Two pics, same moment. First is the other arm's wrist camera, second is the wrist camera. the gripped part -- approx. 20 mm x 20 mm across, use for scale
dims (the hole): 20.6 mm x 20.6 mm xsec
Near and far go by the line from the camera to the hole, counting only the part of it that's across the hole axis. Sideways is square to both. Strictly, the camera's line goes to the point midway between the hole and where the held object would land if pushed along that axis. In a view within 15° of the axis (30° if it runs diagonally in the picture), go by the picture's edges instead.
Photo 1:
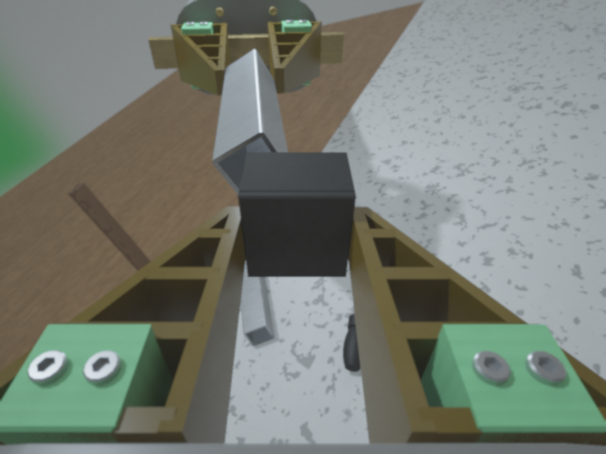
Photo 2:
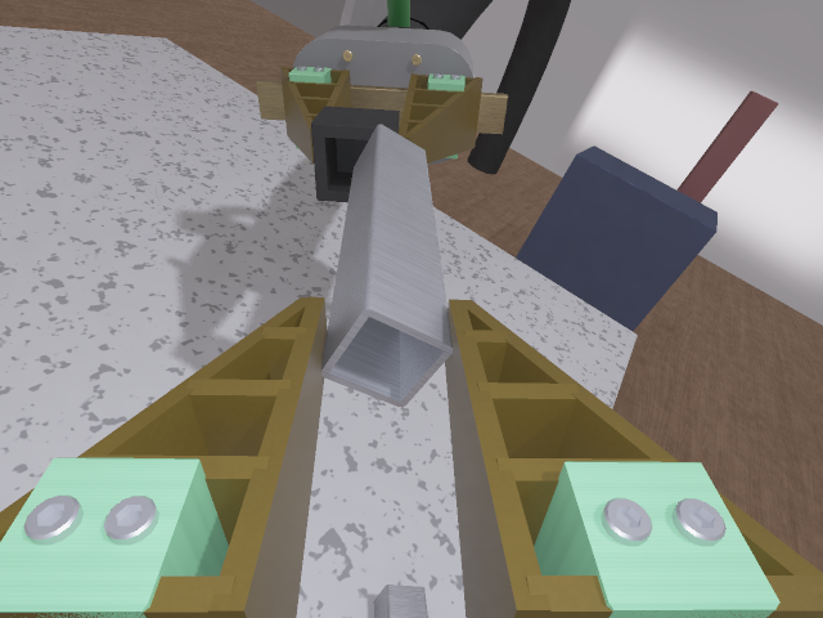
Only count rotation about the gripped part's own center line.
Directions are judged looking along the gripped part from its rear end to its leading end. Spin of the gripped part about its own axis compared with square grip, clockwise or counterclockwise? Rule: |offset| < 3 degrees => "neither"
clockwise
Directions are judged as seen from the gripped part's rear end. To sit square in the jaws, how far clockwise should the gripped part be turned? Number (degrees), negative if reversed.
-29
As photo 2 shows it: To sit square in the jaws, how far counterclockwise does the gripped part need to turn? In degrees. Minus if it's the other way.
29
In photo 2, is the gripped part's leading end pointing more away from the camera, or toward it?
away
